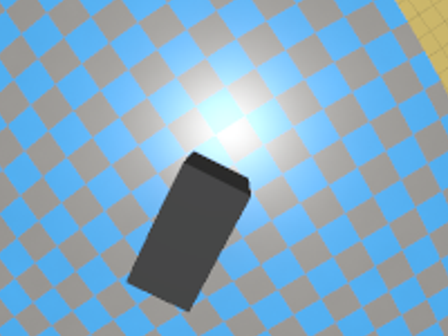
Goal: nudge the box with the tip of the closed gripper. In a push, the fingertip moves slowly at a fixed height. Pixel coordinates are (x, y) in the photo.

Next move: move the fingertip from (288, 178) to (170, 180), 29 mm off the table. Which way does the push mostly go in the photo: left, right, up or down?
left

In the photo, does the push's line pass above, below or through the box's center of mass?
Above it

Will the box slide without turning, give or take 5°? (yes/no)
no
